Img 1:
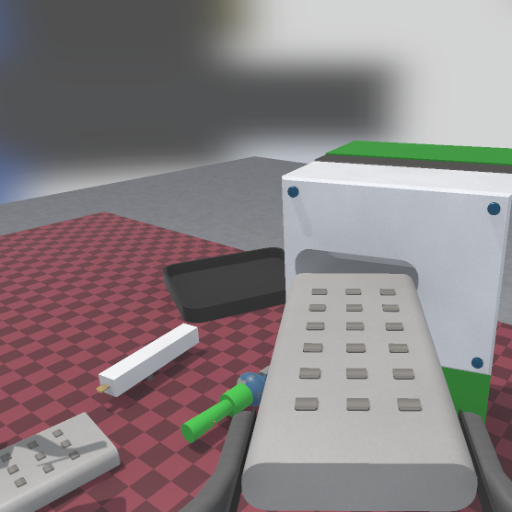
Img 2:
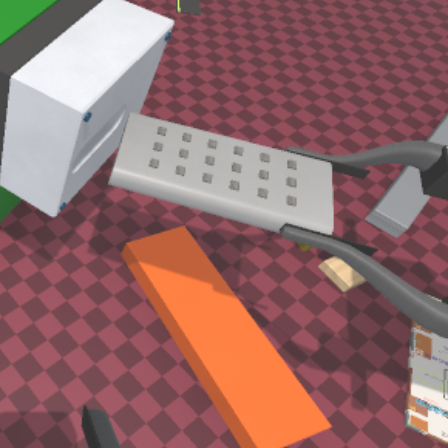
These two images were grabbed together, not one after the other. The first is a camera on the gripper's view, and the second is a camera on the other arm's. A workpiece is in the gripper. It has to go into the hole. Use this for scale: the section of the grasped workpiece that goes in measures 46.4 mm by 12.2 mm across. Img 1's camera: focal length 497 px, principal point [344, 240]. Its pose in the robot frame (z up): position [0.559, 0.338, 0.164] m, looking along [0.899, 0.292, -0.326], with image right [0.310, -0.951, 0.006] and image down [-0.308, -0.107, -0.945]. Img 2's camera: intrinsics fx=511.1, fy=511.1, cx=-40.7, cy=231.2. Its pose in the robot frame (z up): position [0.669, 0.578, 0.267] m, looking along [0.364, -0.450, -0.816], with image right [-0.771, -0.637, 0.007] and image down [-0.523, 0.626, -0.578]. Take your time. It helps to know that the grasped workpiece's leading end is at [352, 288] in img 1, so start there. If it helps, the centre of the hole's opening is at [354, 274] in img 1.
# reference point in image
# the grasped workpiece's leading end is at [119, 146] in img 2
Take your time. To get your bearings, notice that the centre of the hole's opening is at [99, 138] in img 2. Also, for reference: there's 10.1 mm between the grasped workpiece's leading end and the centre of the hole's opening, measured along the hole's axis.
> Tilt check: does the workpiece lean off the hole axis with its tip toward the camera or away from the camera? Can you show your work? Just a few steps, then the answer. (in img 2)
If it were straight, the workpiece would be seen about 79° from end-on
It's seen about 92° from end-on
Its back end leans 92 - 79 = 13° away from the camera, so its tip points toward the camera
So: toward

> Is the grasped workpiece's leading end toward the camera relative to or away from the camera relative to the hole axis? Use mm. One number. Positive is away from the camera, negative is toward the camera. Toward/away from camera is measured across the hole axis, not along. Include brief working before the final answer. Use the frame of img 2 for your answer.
Img 2: tip at [119, 146], hole at [99, 138]
Img 1: tip at [352, 288], hole at [354, 274]
Let g be the gap along the axis, d the offset away from img 2's camera, and s the offset downward in img 2
s ≈ -0.6 mm
In img 2 it looks 10.4 mm out along the axis: 0.97 g + 0.24 d = 10.4
In img 1 it looks 2.7 mm across the axis (right is positive): 0.99 d - 0.16 s = 2.7
Solving: g = 10.1 mm, d = 2.6 mm
So: +2.6

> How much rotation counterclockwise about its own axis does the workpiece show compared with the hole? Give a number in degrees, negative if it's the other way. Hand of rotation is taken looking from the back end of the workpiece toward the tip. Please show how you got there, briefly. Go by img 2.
Across its tip, its midline runs from [116, 155] to [122, 137]
Matched to the hole, that would run from [116, 155] to [122, 137]
So it's rolled about 0°
So: 0

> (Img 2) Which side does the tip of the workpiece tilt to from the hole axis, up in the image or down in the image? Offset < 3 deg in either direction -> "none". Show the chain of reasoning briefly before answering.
Tip at [119, 146]
50 mm back along its center line: [224, 175]
If it were straight, that would be at [215, 197]
The difference has a component of 24.3 px up in the image
At about 2.26 px/mm, that's 24.3 / 2.26 = 10.8 mm
Its back end leans asin(10.8 / 50) = 12° that way, so its tip points down in the image
So: down

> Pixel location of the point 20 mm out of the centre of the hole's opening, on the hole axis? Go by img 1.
[338, 294]

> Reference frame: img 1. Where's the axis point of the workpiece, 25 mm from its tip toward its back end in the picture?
[353, 319]

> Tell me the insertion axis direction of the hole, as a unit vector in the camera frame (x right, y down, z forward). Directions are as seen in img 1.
[0.31, -0.31, 0.90]

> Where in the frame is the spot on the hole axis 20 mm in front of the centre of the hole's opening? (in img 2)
[135, 156]

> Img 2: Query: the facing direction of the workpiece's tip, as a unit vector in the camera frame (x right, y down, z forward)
[-0.93, -0.30, 0.21]

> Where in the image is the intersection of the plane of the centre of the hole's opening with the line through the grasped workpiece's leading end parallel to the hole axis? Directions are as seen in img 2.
[101, 137]

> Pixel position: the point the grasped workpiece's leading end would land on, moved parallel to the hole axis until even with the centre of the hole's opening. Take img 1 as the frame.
[360, 278]

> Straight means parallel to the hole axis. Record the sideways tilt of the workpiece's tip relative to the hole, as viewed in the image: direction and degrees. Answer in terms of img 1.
Left, 18°

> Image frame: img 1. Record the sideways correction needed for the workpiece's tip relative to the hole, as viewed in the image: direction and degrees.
Right, 18°

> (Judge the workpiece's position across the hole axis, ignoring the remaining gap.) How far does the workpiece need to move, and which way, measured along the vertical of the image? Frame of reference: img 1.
1.4 mm toward the top

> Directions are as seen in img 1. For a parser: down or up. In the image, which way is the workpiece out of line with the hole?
down
